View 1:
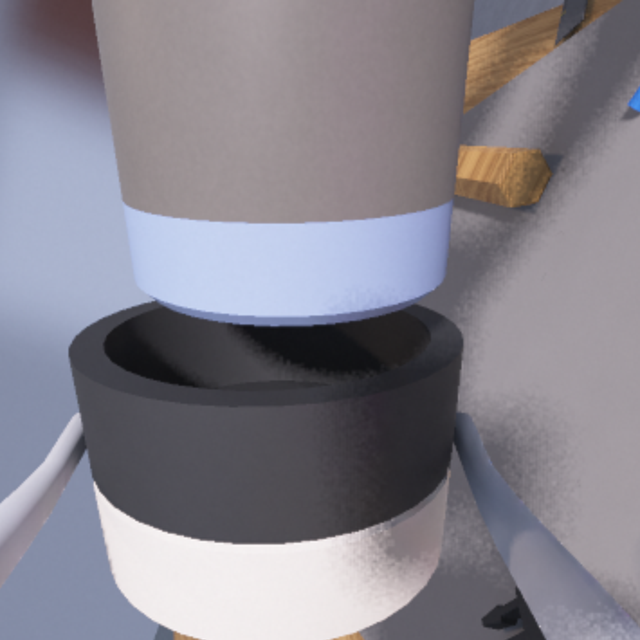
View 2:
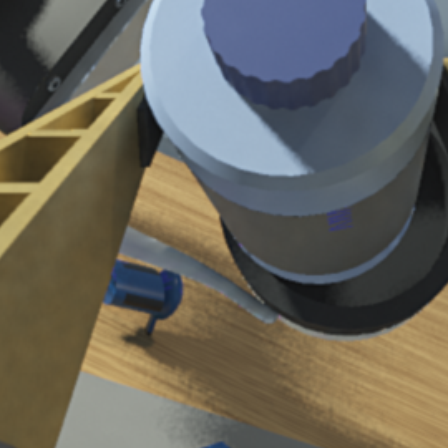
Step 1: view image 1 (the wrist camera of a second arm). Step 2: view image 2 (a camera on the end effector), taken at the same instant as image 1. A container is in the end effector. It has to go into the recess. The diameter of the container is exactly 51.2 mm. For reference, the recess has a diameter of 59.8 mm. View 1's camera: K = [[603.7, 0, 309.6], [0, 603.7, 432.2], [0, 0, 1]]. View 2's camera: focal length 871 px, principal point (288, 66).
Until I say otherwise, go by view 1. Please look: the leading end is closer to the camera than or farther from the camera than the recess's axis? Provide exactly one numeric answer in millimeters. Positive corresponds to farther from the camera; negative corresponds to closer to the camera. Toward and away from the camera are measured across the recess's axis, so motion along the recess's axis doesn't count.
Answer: -6.7
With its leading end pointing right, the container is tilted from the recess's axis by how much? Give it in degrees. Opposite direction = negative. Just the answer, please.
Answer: 0
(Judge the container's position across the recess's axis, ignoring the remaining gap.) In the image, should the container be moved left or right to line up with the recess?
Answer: Left
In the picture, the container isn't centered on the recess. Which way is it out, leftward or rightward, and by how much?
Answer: Rightward, 4.2 mm
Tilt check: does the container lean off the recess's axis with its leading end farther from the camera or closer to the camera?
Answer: farther
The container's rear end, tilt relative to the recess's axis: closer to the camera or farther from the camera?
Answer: closer
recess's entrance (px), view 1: (269, 330)
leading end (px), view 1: (291, 278)
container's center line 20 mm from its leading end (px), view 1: (288, 148)
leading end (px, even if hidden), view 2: (318, 185)
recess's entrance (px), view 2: (347, 194)
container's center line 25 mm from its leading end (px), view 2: (312, 157)
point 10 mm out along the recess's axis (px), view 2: (348, 185)
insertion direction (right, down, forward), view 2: [0.03, 0.36, 0.93]
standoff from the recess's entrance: 11.0 mm
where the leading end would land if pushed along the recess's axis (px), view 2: (318, 195)
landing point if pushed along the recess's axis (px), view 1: (292, 340)
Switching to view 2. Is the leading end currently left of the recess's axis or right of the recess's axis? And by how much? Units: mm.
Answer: 7.9 mm left
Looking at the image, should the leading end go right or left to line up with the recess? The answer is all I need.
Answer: right
